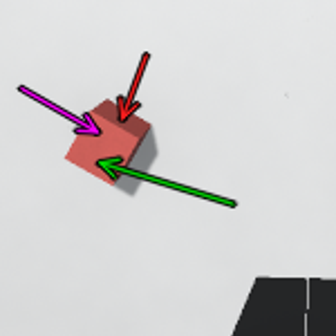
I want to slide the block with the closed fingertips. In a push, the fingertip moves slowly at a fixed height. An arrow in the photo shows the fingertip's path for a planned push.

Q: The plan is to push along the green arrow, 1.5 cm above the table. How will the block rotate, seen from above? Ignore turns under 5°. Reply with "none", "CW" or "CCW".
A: CW

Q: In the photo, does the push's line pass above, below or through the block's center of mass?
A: Below it

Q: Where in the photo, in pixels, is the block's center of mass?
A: (109, 141)

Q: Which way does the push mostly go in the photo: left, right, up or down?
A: left

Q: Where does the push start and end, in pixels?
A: From (233, 204) to (100, 162)
